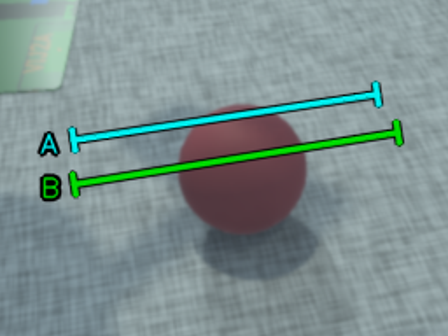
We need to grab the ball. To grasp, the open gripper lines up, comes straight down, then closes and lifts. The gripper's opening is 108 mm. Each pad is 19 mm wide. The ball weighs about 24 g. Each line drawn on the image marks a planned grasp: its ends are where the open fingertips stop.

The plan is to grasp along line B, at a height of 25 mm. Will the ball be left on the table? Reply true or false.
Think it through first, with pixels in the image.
Open fingertips: (74, 184) and (397, 132)
Way in: clear.
The fingers overlap it by 17 mm from their tips.
Width at the pads: 41 mm
Once gripped, the pads press on it about 10° from head-on.
Weight: about 24 g
Center of mass: (242, 169), 1 mm horizontally from the middle of where it's gripped
The pads can hold that.
Answer: false
